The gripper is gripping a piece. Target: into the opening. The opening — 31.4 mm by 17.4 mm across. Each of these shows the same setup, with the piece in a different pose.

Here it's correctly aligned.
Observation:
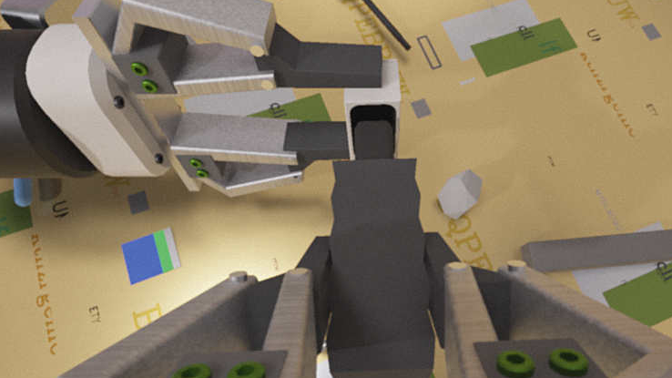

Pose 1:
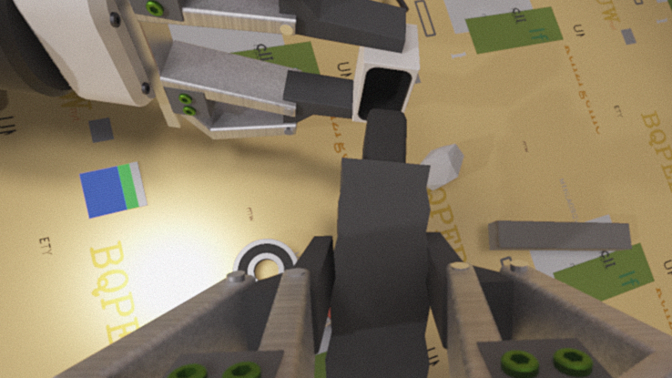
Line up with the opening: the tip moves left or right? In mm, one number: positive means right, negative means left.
0
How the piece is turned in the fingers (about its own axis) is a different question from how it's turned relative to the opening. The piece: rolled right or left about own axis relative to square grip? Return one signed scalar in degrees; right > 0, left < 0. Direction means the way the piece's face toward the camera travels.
6
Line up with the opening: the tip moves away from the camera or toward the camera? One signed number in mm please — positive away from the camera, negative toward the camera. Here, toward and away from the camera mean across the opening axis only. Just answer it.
5
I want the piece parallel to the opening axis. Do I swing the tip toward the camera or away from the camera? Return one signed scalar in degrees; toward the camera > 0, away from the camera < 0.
-8
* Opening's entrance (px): [383, 97]
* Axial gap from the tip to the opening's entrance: 19 mm

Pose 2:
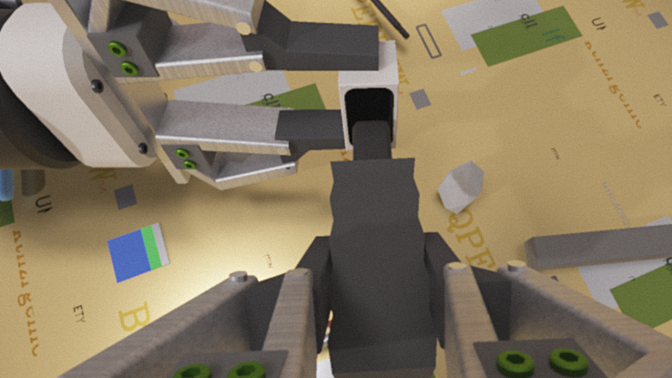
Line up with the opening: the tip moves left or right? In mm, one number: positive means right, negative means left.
0
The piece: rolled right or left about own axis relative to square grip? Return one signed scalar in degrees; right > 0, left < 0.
0
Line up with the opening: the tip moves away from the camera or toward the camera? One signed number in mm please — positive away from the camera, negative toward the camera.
-10
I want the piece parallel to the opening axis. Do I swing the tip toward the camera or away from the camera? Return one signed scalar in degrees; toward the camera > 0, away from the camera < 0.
0
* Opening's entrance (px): [370, 120]
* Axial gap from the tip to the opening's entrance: 2 mm

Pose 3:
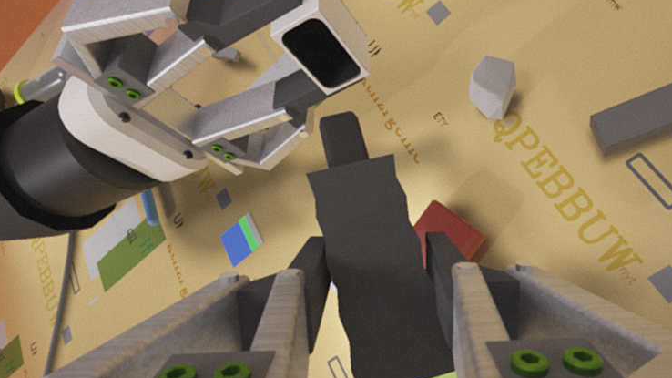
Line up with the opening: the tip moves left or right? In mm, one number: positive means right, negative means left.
-6
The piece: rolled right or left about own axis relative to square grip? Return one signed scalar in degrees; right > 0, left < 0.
1
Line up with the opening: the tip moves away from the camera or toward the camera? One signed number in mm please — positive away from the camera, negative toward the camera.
-12
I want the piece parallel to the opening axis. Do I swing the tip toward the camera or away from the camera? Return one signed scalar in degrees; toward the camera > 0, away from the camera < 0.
-9
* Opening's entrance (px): [323, 56]
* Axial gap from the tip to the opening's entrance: 27 mm
